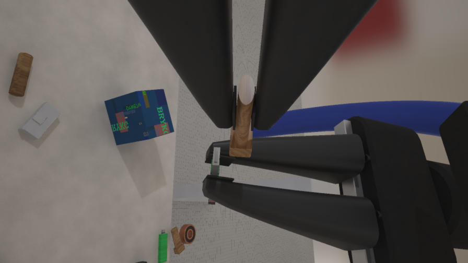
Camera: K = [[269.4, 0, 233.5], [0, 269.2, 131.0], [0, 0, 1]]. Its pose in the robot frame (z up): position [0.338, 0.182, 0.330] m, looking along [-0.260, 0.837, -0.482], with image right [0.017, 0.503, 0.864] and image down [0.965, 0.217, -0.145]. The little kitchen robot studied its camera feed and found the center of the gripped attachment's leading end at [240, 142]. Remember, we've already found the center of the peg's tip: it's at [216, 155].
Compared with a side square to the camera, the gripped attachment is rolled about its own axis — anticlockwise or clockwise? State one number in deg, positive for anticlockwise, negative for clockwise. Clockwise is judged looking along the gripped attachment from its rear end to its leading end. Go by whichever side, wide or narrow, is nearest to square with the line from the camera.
+4
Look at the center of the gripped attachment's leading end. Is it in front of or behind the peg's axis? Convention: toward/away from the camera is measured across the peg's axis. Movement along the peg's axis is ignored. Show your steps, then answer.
Leading end at [240, 142], peg at [216, 155]
Gap along the axis ≈ 0.8 mm
Pushed straight on, it lands at [240, 142]
Its miss has a component of 16.9 px away from the viewer
Scale that way ≈ 1.86 px/mm
Offset = 16.9 / 1.86 = 9.1 mm
Answer: Behind
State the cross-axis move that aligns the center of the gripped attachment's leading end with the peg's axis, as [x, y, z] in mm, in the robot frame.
[6.7, -8.2, -8.8]
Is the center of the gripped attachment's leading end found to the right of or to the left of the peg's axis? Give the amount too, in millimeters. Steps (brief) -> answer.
Leading end at [240, 142], peg at [216, 155]
Gap along the axis ≈ 0.8 mm
Pushed straight on, it lands at [240, 142]
Its miss has a component of 21.0 px to the right
Scale that way ≈ 2.04 px/mm
Offset = 21.0 / 2.04 = 10.3 mm
Answer: 10.3 mm right
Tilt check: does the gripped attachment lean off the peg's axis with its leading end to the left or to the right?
Right
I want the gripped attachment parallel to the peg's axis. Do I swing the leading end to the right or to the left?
Left
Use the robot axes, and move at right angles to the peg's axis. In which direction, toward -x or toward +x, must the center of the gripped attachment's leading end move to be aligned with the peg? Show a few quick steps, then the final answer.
Move to the right ≈ -10.3 mm, along [0.20, 0.54, 0.82]
Move away from the viewer ≈ -9.1 mm, along [-0.96, 0.29, 0.04]
x: -10.3 × 0.2 + -9.1 × -0.96 = 6.7 mm
Answer: +x
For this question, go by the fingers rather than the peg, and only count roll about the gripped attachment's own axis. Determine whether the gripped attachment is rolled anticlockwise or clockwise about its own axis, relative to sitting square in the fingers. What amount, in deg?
0°
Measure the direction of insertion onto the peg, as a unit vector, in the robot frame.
[0.21, 0.79, -0.57]
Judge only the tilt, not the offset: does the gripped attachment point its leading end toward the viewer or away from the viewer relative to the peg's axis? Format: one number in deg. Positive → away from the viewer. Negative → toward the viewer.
-2
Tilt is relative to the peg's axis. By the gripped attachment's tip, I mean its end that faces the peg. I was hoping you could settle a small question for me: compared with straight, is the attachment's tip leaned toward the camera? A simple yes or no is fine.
Yes
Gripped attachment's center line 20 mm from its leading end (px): [242, 120]
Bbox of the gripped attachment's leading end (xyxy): [229, 127, 251, 157]
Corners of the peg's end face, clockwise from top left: [215, 147], [218, 148], [217, 163], [214, 162]
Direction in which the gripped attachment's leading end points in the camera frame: [-0.03, 0.51, 0.86]
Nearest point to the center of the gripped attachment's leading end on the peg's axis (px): [216, 154]
